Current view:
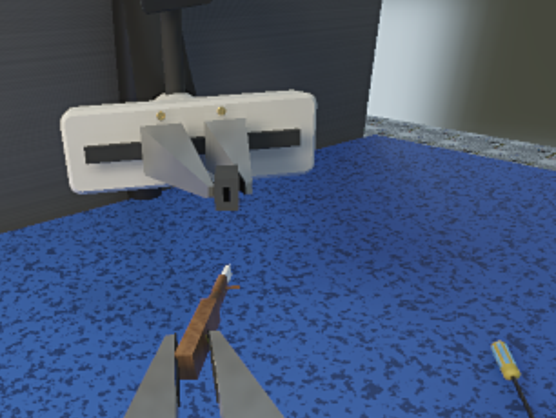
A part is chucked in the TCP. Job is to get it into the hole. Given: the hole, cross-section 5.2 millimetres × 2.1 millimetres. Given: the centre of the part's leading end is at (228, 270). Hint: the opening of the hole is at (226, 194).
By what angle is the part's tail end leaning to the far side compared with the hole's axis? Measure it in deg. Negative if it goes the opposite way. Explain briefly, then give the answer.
Tip at (228, 270)
50 mm back along its center line: (198, 338)
If it were straight, that would be at (227, 334)
The difference has a component of 6.4 px to the far side
At about 2.88 px/mm, that's 6.4 / 2.88 = 2.2 mm
Its tail end leans asin(2.2 / 50) = 3° that way, so its tip points to the near side
So: 3
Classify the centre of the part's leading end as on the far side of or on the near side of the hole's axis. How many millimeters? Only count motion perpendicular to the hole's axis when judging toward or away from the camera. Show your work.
Tip at (228, 270), hole at (226, 194)
Gap along the axis ≈ 0.3 mm
Pushed straight in, it lands at (228, 269)
Its miss has a component of 74.8 px to the far side
Scale that way ≈ 2.54 px/mm
Offset = 74.8 / 2.54 = 29.4 mm
So: 29.4 mm to the far side
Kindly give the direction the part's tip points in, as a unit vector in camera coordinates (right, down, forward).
[0.27, -0.45, 0.85]
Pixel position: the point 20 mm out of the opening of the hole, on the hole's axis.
(226, 210)
